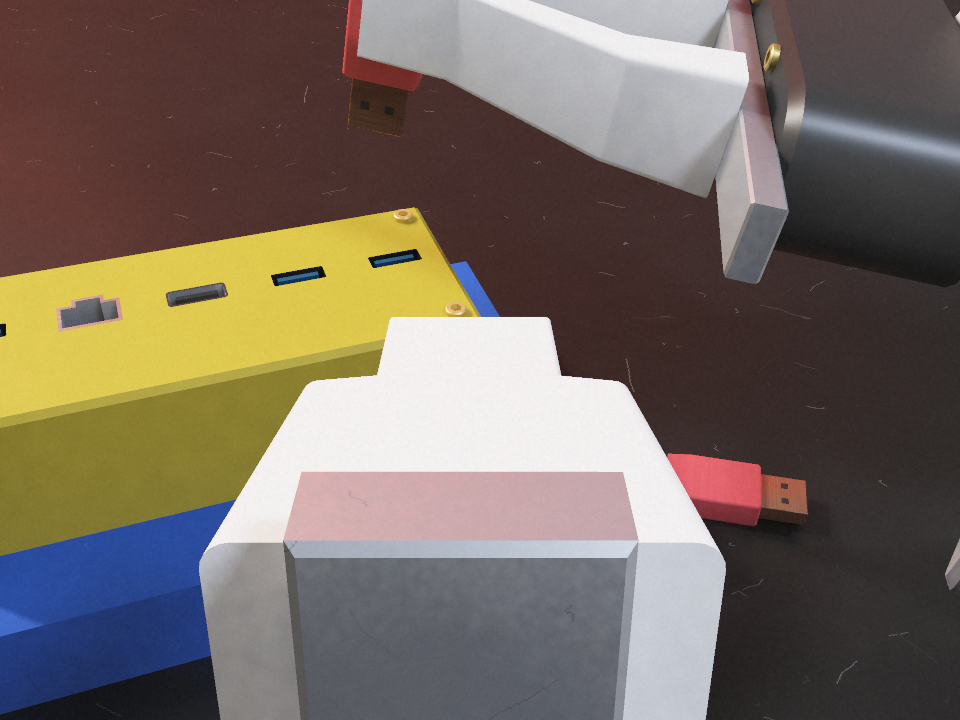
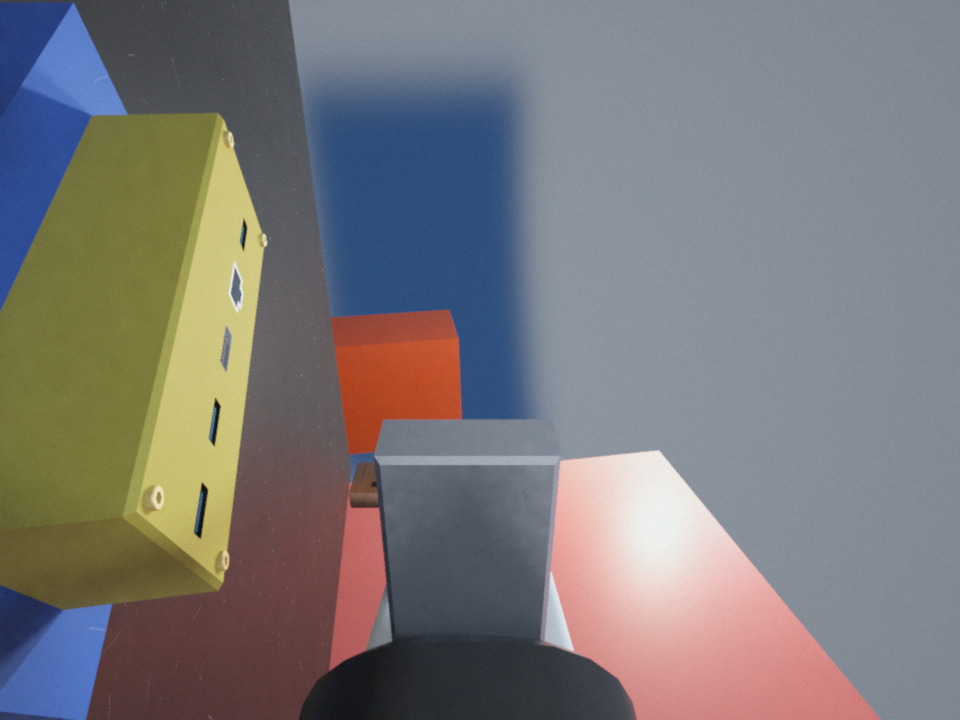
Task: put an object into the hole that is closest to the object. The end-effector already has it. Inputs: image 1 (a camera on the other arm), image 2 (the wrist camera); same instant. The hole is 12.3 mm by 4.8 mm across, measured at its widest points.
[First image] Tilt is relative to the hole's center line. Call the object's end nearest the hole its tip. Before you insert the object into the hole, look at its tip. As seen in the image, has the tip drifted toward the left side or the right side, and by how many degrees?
The left side, 8.2 degrees
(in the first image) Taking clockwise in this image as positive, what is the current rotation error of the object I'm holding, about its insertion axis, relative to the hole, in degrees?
+27.7°
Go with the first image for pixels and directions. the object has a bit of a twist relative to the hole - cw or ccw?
cw
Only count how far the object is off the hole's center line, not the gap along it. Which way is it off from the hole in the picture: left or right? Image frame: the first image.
Left
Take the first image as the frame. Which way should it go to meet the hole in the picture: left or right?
Right
